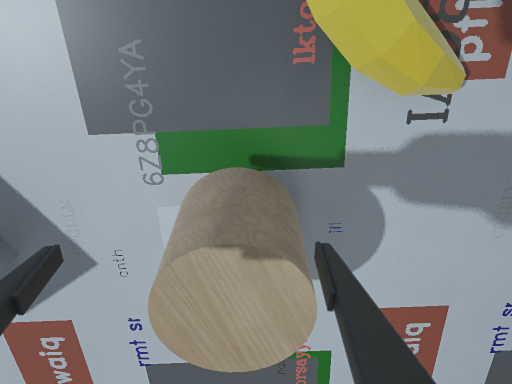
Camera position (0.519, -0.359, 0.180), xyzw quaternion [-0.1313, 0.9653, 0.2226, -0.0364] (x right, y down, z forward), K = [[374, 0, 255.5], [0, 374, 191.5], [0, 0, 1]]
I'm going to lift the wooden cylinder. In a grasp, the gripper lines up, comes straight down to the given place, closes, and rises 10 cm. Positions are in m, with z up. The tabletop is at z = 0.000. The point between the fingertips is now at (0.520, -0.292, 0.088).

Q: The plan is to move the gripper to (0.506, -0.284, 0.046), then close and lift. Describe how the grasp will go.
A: It slips out as the fingers close.

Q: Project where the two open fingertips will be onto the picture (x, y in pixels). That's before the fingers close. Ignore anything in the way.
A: (143, 214) and (324, 213)

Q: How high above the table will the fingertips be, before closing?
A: 0.046 m

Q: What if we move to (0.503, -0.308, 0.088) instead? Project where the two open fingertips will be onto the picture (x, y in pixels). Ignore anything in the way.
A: (125, 221) and (387, 218)

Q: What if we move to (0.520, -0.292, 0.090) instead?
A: (60, 255) and (315, 252)
